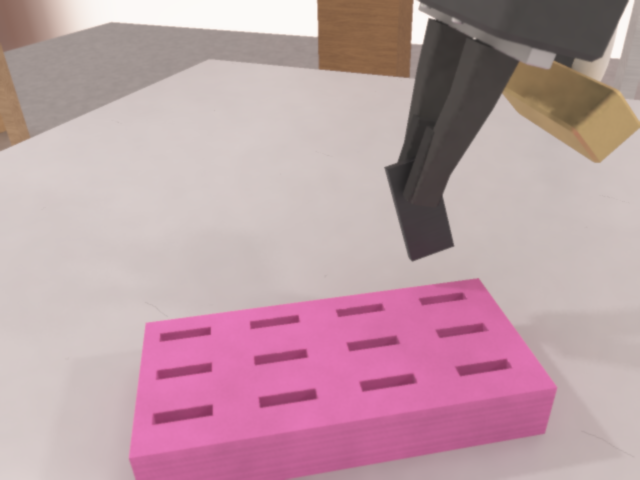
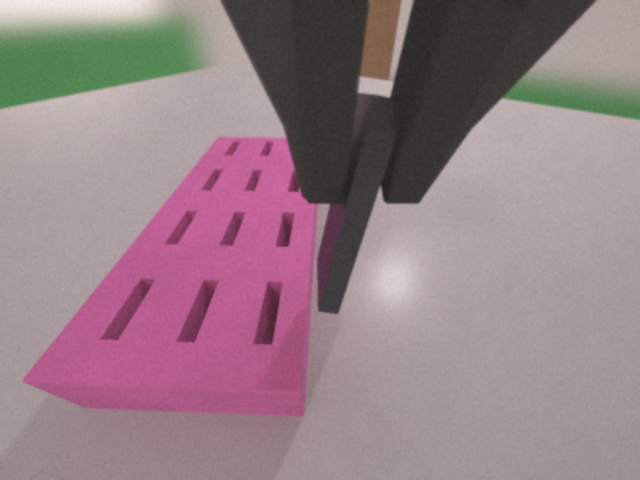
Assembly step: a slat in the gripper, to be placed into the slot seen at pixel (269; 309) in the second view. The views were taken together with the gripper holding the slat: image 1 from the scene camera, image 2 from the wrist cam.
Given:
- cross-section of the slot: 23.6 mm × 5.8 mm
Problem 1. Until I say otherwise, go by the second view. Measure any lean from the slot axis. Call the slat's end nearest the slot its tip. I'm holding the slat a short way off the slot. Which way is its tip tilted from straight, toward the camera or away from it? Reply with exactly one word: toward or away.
toward

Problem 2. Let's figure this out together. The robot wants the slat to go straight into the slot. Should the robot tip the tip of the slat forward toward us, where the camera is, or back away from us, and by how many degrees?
Back away from us, 11 degrees.

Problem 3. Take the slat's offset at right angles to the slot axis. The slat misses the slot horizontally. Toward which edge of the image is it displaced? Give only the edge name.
right

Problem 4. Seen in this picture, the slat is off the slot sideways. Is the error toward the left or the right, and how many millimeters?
Toward the right, 18.8 mm

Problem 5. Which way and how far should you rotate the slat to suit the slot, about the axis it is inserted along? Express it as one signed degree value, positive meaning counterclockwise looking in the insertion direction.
-2°

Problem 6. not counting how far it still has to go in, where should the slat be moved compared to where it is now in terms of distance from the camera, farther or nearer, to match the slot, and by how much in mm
farther, 3.5 mm

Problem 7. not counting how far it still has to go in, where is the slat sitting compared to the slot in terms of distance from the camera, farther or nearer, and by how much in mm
nearer, 3.5 mm

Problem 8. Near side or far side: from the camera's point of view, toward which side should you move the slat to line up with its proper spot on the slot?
Far side

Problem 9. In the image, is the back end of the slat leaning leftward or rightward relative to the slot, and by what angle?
Rightward, 13°
